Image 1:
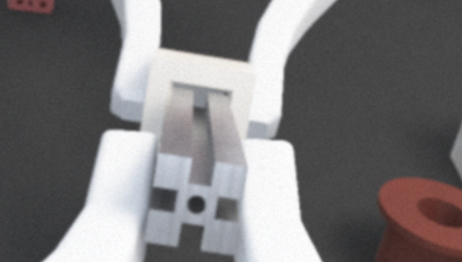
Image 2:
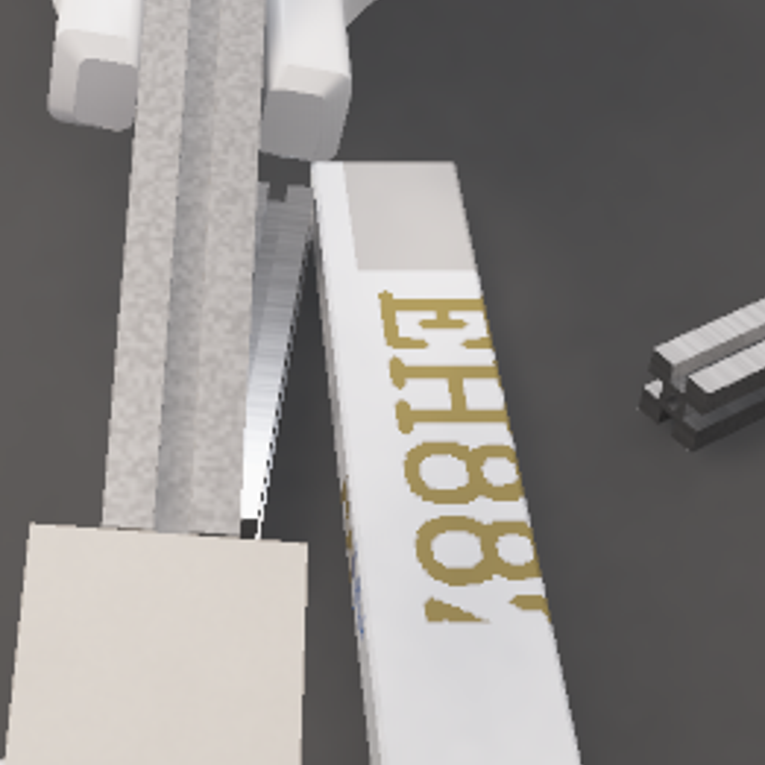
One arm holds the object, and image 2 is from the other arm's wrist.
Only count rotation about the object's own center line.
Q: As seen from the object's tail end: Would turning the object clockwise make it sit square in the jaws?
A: No
